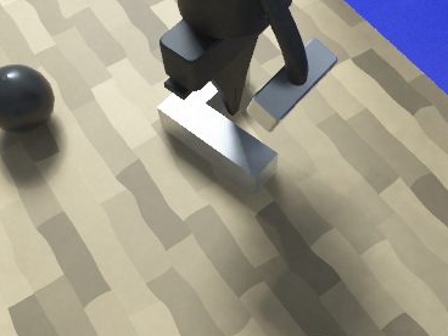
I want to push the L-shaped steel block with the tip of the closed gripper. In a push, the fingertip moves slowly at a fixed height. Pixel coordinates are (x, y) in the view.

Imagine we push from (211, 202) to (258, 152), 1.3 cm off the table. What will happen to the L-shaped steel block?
It slides, and turns counterclockwise by about 25° (seen from above).
